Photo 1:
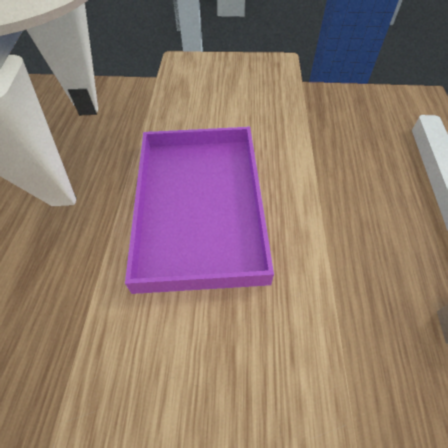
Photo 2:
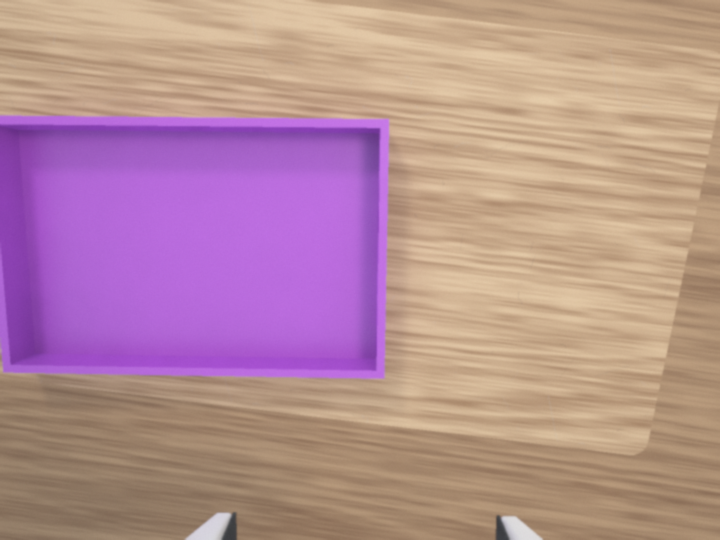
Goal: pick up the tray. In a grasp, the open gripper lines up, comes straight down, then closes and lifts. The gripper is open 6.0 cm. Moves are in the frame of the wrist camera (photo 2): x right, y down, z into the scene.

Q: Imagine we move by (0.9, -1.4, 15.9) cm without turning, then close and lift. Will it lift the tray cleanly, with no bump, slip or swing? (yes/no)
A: no

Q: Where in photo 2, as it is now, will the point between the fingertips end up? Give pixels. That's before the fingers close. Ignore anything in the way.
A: (379, 356)

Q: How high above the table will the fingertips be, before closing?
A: 0.1 cm

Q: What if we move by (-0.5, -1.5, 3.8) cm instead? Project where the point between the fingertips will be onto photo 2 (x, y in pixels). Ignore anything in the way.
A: (348, 421)

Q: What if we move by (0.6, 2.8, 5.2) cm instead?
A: (380, 537)
